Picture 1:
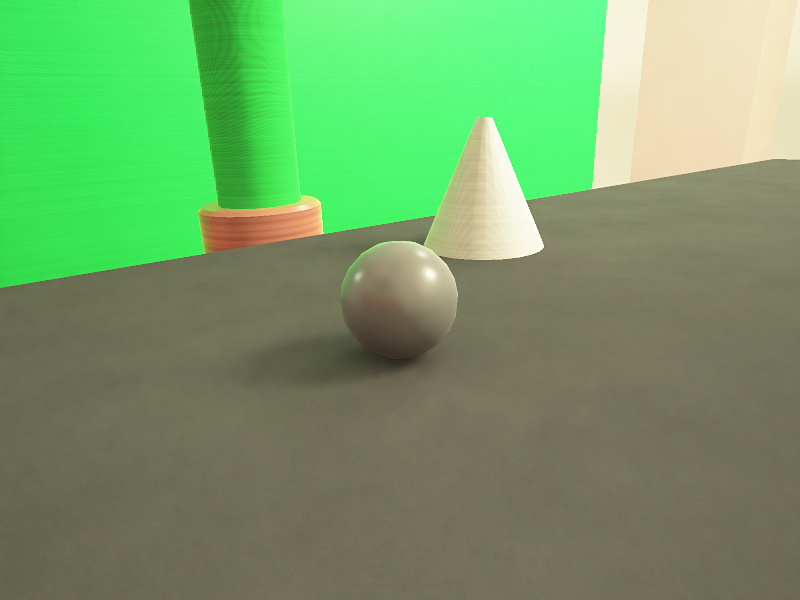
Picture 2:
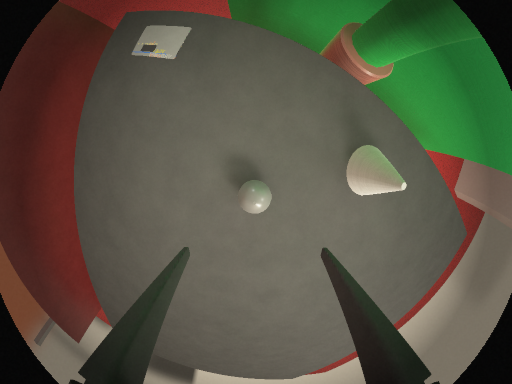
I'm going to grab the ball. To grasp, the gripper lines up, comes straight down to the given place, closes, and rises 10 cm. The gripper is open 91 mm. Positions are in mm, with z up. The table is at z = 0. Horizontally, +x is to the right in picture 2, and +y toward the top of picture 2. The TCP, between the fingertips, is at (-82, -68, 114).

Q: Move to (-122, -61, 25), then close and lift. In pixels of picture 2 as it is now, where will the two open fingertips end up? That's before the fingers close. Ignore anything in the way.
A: (183, 197) and (260, 198)

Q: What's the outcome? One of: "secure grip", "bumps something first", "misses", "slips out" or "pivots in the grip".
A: bumps something first

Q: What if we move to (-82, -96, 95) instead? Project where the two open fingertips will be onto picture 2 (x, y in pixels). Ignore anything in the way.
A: (202, 262) and (308, 262)

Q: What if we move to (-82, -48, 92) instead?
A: (194, 212) and (316, 212)

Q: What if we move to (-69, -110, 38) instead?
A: (228, 240) and (304, 239)

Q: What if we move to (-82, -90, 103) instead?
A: (199, 264) and (311, 264)

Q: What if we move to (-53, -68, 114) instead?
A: (230, 253) and (356, 247)

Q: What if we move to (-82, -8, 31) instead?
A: (211, 150) and (300, 150)

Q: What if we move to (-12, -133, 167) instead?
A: (289, 359) and (390, 331)

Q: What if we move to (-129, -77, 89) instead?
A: (154, 237) and (253, 244)
